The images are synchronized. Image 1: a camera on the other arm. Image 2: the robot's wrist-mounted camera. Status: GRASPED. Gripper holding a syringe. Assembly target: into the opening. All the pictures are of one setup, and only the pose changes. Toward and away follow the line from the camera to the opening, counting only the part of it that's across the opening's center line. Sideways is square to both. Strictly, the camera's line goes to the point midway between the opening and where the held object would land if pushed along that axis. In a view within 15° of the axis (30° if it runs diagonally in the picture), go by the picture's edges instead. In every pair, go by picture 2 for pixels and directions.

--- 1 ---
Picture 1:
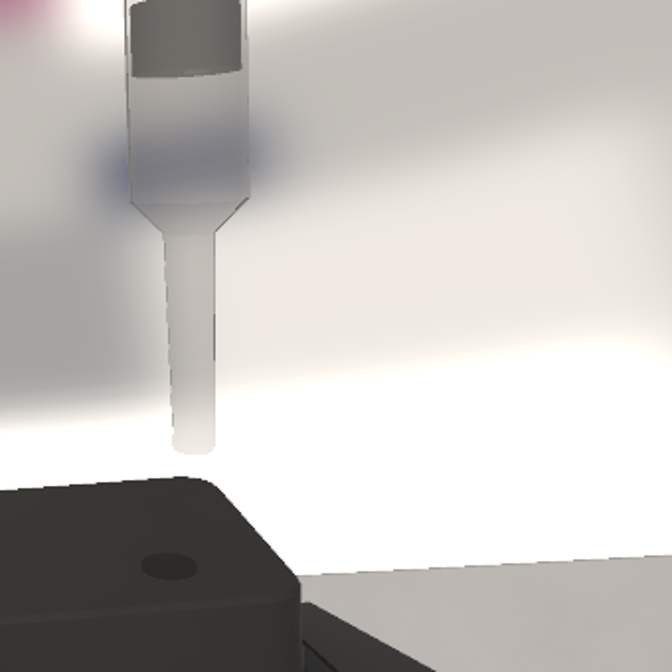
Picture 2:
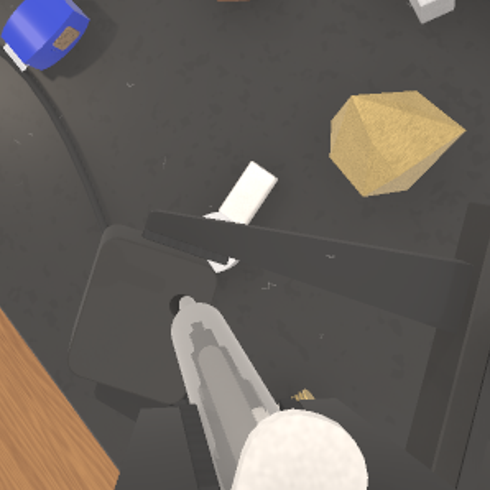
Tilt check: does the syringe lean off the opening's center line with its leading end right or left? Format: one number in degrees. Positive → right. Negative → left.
0
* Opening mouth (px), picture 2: (180, 306)

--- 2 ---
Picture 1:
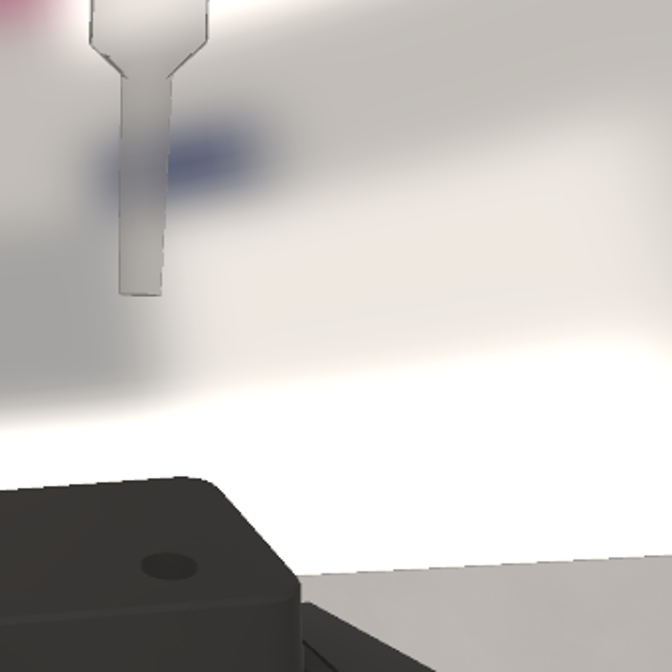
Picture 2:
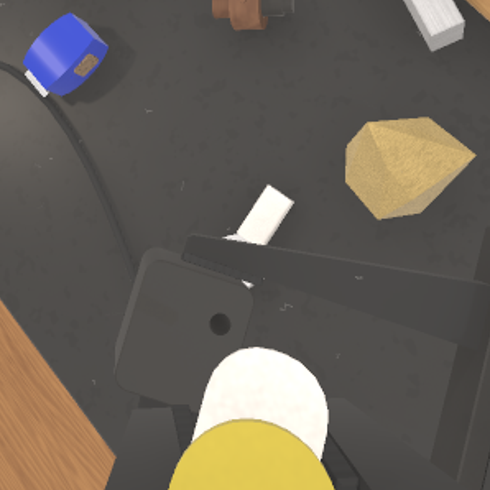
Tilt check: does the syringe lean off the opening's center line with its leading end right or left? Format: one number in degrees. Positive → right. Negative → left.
3
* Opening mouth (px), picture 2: (220, 324)

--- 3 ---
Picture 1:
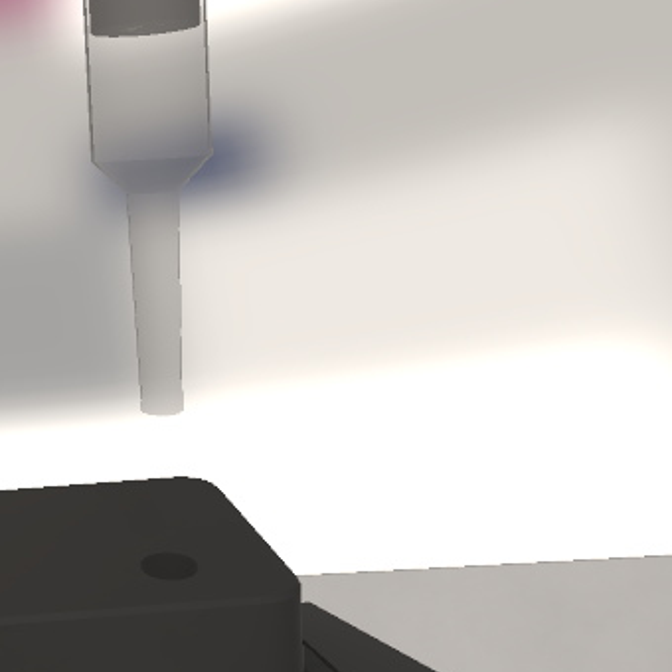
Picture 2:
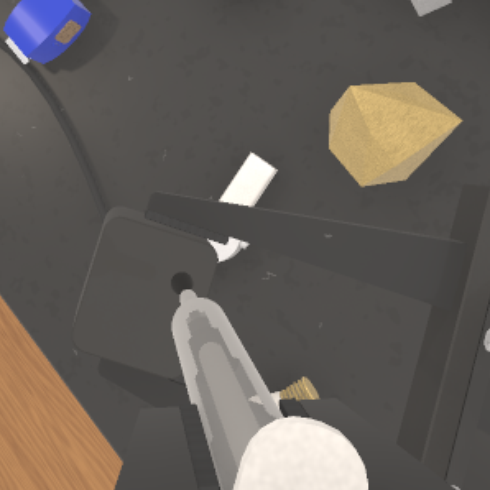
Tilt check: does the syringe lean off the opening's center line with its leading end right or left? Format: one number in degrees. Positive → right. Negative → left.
0
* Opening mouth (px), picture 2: (182, 283)

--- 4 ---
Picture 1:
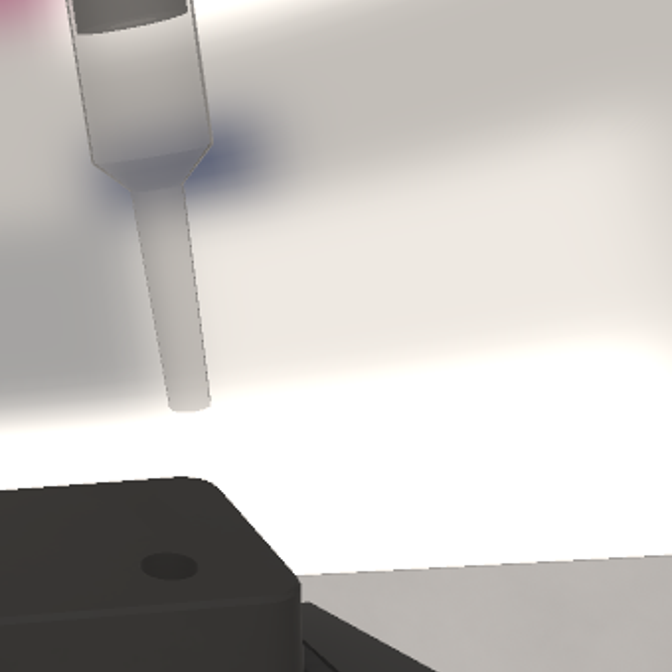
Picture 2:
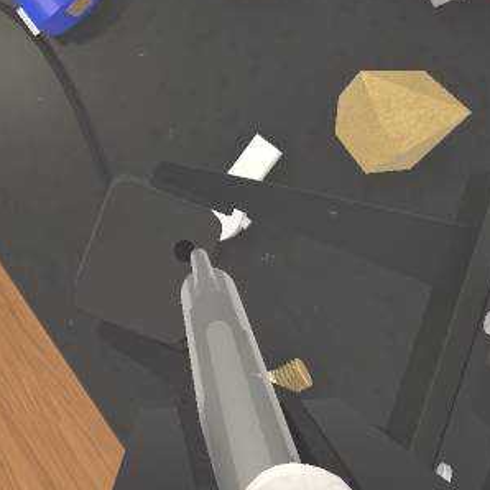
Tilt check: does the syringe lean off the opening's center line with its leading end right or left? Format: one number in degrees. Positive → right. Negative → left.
1
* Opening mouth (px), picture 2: (184, 251)

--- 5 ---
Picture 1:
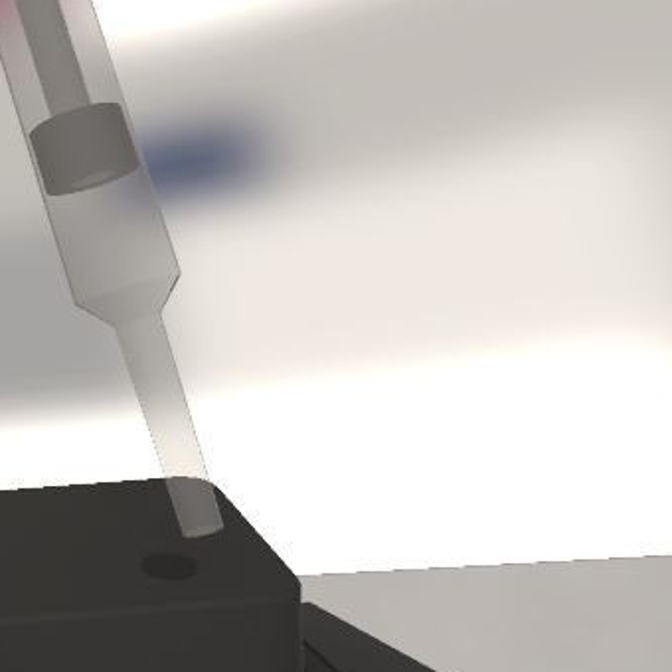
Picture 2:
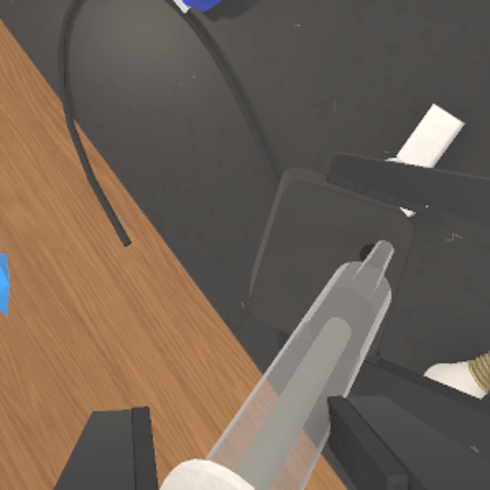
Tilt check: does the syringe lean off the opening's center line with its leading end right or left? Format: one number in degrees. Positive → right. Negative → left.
18
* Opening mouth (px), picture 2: (372, 256)
